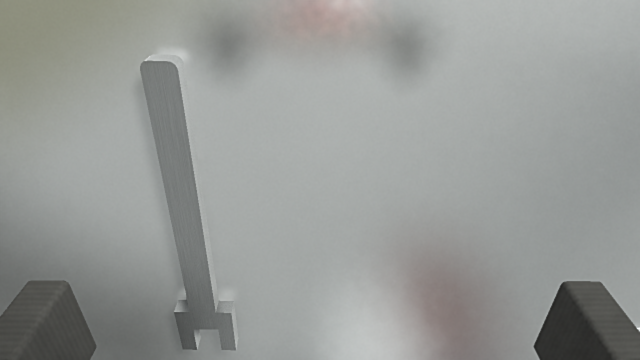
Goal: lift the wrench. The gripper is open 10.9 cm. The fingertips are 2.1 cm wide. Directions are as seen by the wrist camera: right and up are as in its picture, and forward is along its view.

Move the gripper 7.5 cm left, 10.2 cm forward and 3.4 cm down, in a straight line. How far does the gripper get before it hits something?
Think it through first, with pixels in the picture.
Path of the gripper's tip: [316, 315] to [162, 317]
Height above the table: 10.1 cm to 3.2 cm
Nothing is in the way.
Answer: All the way
